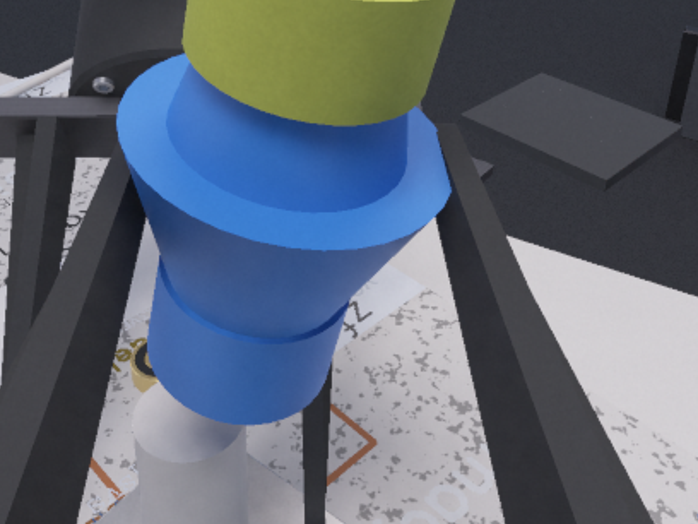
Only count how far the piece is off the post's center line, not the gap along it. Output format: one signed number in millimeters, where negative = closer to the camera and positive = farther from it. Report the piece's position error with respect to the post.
-4.0
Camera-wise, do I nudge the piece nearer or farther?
farther
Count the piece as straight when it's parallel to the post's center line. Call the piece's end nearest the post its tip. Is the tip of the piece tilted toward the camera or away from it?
away
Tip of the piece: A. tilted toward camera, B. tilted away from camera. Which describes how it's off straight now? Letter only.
B
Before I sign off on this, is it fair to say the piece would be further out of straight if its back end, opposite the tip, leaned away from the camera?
No
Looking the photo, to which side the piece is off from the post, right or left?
Right
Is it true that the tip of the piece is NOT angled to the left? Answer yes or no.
no
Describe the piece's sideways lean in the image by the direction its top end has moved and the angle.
Right, 10°
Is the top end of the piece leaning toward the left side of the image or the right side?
Right side
